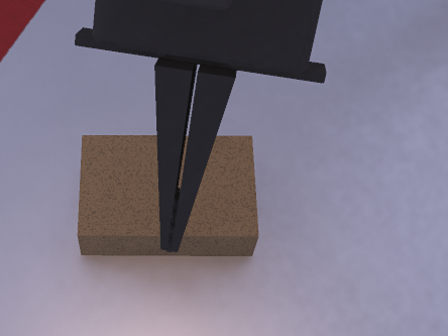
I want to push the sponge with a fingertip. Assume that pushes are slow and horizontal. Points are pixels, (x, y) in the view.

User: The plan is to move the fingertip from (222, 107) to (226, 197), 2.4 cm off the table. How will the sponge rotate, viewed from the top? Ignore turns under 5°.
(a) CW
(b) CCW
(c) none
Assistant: a
